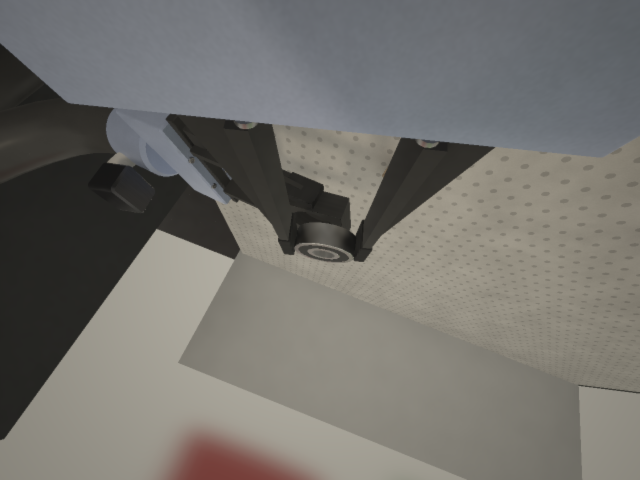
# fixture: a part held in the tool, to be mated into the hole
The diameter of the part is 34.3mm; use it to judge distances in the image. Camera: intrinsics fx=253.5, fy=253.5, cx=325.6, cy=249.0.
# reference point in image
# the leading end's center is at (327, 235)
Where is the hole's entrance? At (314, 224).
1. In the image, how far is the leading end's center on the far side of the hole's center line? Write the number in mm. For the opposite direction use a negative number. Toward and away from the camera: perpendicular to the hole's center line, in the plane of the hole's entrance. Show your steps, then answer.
Leading end at (327, 235), hole at (314, 224)
Gap along the axis ≈ 15.0 mm
Pushed straight in, it lands at (335, 213)
Its miss has a component of 18.8 px towards the camera
Scale that way ≈ 0.59 px/mm
Offset = 18.8 / 0.59 = 31.9 mm
So: -31.9

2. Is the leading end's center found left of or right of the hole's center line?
right

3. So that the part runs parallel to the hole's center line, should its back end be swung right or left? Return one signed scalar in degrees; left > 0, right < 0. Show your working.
Leading end at (327, 235)
10 mm back along its center line: (324, 251)
If it were straight, that would be at (320, 250)
The difference has a component of 3.1 px right
At about 1.76 px/mm, that's 3.1 / 1.76 = 1.8 mm
Its back end leans asin(1.8 / 10) = 10° that way, so its leading end points left
So: 10
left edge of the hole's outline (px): (292, 215)
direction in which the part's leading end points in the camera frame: [0.18, -0.94, 0.29]
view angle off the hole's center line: 69 degrees
